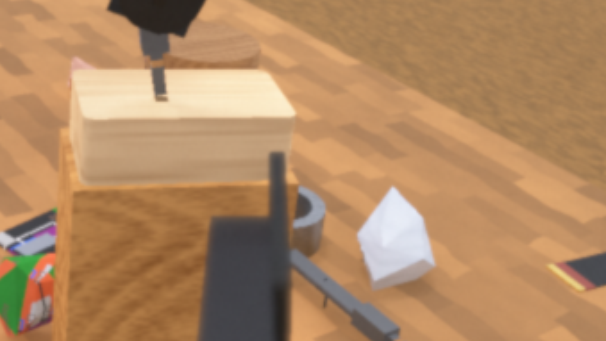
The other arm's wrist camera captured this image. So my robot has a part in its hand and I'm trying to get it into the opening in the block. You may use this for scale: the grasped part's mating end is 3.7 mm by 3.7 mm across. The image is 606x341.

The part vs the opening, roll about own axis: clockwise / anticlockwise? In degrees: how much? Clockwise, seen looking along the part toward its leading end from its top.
Unclear from this view: probably between 33 degrees clockwise and 33 degrees anticlockwise. A closer look or another angle would help.
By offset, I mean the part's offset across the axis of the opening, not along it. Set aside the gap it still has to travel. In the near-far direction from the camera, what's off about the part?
It's too far from the camera.
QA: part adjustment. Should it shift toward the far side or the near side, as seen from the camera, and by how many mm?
Near side, 2.2 mm
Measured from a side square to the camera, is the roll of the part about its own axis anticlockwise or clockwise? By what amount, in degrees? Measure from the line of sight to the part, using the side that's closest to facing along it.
Can't tell exactly from this view: somewhere between 53 degrees clockwise and 14 degrees anticlockwise. I'd look again from closer, or from another side.
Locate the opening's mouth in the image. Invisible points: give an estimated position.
(161, 99)
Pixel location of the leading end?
(160, 92)
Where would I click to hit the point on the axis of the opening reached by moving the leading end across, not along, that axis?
(162, 95)
